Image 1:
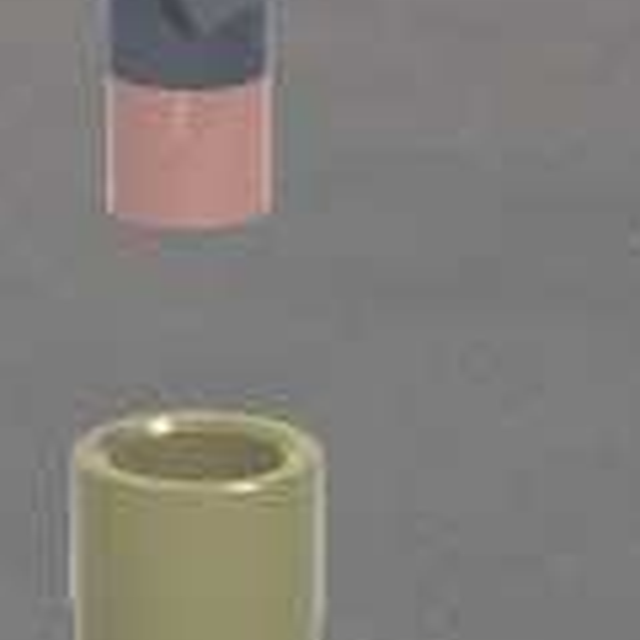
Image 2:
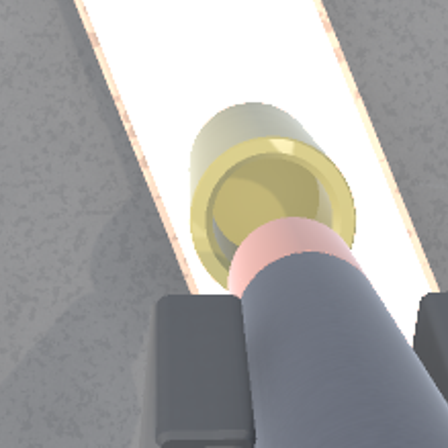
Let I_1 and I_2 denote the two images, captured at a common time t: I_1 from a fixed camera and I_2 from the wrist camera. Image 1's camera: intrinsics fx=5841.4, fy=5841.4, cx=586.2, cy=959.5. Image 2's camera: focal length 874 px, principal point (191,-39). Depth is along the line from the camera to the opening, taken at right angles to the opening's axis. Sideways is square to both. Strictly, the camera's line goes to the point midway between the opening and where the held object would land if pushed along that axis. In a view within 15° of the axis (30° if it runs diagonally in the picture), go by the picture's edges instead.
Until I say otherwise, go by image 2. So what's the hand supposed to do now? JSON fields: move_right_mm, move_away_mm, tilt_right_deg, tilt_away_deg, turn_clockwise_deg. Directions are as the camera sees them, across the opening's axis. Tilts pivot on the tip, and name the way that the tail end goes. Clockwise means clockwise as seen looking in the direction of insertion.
{"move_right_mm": 0.4, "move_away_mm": -0.8, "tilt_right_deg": 0, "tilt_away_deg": 0, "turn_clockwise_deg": 0}
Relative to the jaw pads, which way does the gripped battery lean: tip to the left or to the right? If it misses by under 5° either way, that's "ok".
ok
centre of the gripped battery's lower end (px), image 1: (188,208)
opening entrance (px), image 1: (196,449)
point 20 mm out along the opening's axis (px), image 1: (196,283)
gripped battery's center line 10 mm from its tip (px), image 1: (187,123)
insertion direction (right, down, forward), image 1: [-0.02, 0.92, 0.40]
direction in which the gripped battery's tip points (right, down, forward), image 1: [-0.02, 0.92, 0.40]
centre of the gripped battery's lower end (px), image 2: (293,282)
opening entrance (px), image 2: (273,220)
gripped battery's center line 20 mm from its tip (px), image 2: (314,339)
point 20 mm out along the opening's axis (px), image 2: (286,256)
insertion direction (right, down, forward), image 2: [-0.01, 0.03, 1.00]
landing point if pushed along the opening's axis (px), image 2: (272,226)
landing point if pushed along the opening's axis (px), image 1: (189,450)
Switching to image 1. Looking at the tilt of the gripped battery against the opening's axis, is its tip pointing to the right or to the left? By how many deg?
0°
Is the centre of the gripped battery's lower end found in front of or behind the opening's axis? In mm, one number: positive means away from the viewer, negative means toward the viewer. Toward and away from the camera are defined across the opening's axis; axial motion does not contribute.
-0.2
